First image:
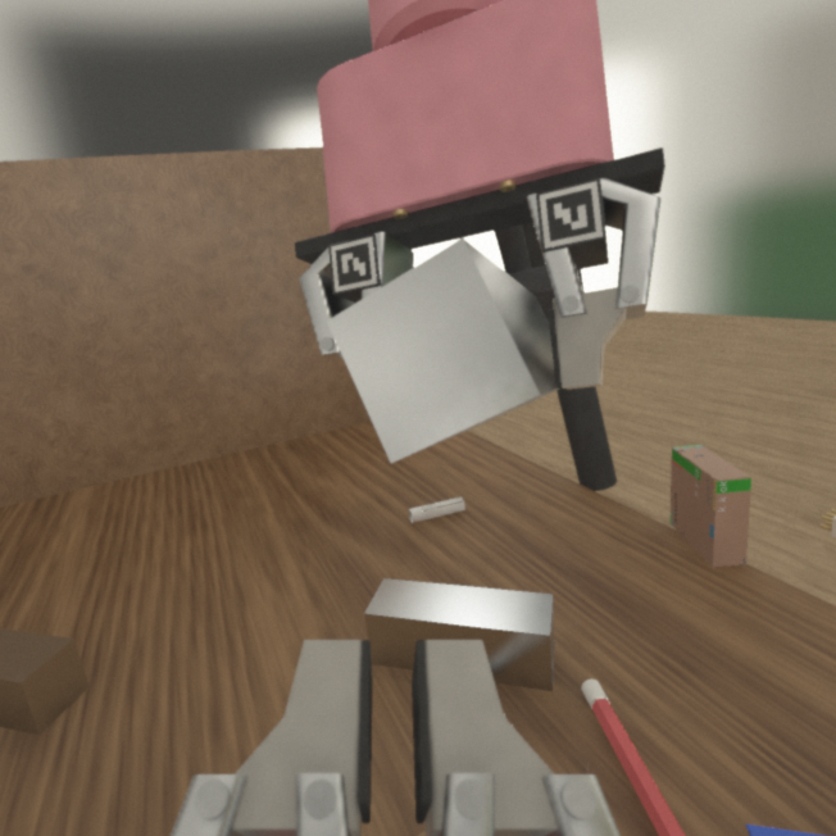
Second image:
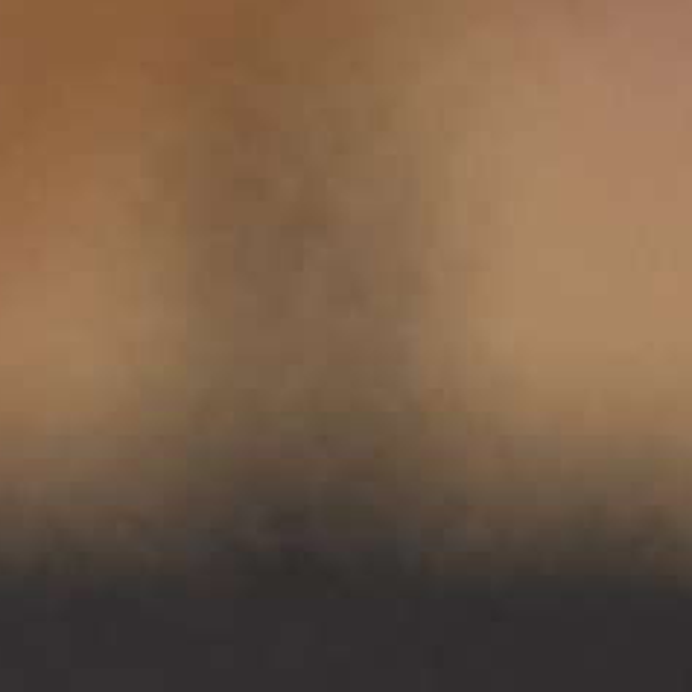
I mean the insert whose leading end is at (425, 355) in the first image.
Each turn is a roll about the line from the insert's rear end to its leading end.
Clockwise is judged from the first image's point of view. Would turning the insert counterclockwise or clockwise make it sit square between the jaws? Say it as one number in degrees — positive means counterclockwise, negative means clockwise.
-19

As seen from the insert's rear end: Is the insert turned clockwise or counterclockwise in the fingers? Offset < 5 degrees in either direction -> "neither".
Clockwise

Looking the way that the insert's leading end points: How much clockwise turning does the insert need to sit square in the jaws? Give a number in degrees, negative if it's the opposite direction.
-19

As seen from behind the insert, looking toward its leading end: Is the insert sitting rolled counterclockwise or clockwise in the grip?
Clockwise
